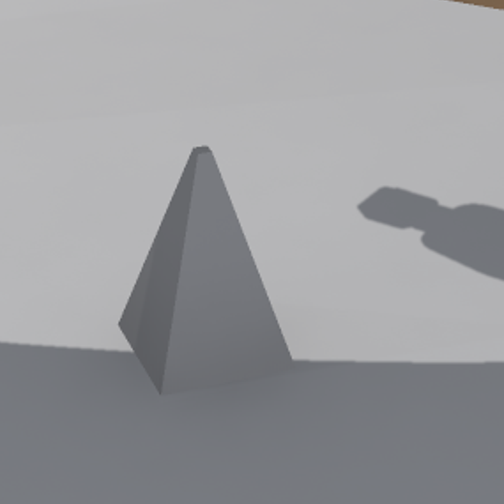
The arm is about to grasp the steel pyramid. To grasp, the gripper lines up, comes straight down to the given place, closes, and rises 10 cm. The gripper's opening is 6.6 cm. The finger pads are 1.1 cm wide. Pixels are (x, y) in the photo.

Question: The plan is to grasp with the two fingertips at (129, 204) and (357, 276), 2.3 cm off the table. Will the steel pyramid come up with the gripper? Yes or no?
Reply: No
